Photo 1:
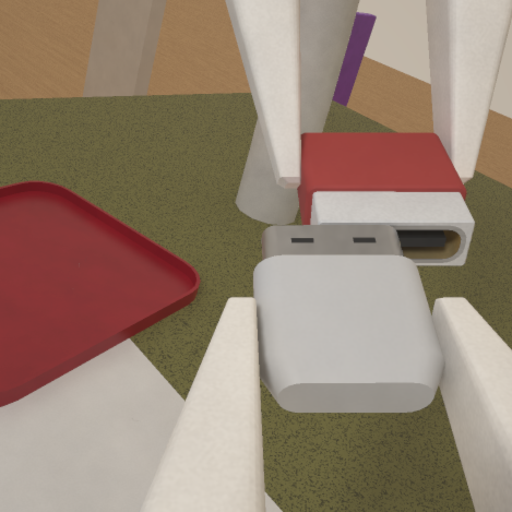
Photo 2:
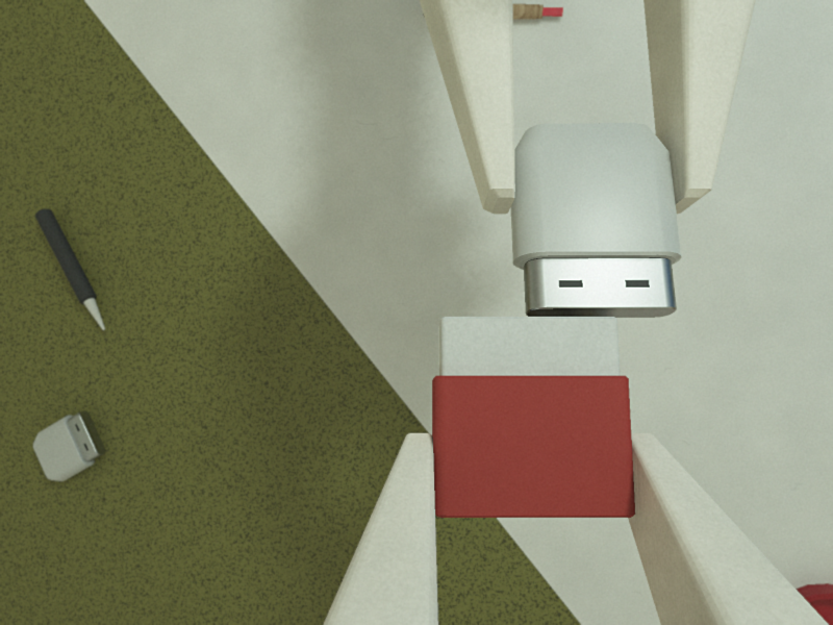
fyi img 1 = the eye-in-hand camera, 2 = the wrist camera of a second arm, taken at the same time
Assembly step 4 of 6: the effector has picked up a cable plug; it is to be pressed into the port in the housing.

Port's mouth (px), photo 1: (393, 244)
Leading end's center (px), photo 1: (329, 237)
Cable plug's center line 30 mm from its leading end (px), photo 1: (347, 352)
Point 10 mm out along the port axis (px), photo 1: (403, 274)
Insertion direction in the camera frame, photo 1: [0.00, -0.55, 0.83]
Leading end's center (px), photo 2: (600, 313)
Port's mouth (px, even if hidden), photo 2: (524, 321)
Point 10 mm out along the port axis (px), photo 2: (523, 272)
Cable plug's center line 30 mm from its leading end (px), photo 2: (589, 174)
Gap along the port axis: 0.12 cm
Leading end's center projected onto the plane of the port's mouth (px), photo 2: (600, 319)
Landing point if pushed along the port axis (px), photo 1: (328, 234)
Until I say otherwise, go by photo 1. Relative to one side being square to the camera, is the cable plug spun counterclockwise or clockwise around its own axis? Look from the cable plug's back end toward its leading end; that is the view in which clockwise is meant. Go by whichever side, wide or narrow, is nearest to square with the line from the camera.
Clockwise
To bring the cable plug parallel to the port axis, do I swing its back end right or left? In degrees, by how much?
Right, 2°
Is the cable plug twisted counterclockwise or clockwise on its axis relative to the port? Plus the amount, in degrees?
0°
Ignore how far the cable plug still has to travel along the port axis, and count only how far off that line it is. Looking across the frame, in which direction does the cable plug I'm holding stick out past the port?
To the left.
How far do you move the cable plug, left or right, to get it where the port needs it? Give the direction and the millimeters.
13.1 mm right
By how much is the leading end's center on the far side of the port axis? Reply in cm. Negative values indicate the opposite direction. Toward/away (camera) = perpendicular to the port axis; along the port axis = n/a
-0.70
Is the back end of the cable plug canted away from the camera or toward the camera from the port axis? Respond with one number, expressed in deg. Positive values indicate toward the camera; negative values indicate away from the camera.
-6
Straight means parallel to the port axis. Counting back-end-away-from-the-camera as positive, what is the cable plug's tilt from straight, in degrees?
6 degrees
